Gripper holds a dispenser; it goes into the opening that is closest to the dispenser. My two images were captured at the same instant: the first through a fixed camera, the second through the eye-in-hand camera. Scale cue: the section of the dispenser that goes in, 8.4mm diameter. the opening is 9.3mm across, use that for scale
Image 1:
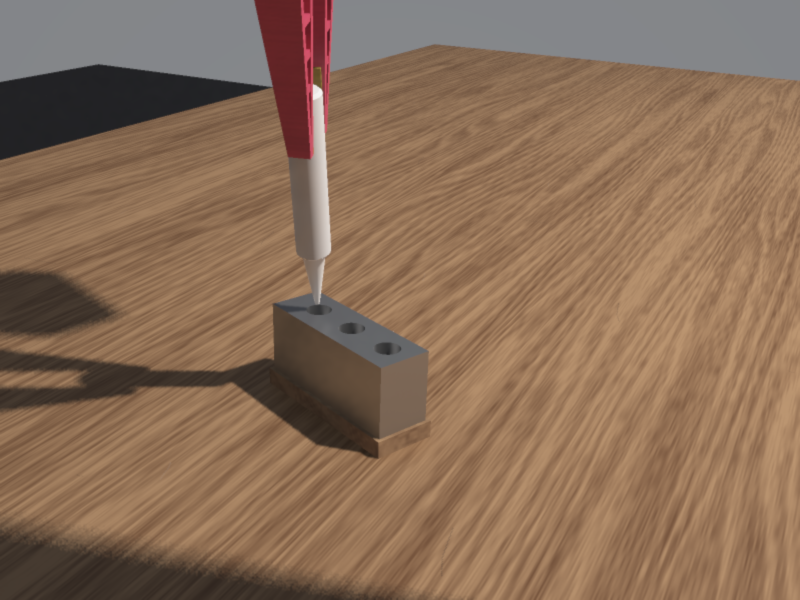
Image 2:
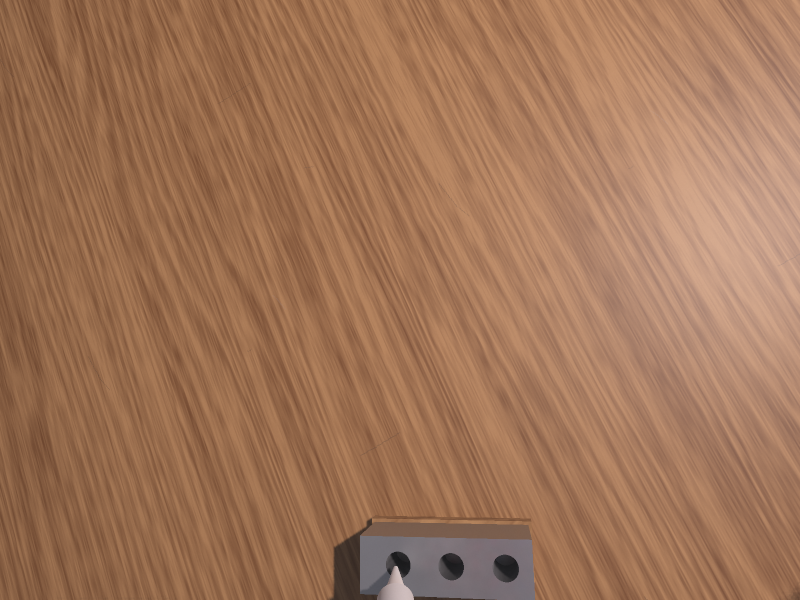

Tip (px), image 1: (317, 303)
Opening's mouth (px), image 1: (319, 309)
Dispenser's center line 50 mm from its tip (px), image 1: (308, 182)
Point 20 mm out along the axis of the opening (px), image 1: (318, 258)
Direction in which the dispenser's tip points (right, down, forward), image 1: [0.00, 0.79, 0.62]
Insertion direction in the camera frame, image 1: [-0.03, 0.91, 0.41]
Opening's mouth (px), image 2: (398, 564)
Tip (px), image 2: (395, 568)
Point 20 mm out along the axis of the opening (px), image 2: (387, 581)
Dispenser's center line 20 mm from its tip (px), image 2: (395, 596)
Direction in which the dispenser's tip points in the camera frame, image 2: [0.00, 0.00, 1.00]
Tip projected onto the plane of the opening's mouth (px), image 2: (396, 566)
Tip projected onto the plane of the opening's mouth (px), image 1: (317, 309)
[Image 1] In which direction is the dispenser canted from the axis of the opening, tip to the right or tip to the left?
Right
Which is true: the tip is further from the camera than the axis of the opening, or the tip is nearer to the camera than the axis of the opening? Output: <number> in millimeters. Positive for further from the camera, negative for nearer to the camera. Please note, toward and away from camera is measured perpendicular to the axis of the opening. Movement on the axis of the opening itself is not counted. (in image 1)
0
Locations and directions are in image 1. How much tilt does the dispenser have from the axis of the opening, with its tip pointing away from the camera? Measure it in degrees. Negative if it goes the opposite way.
+14
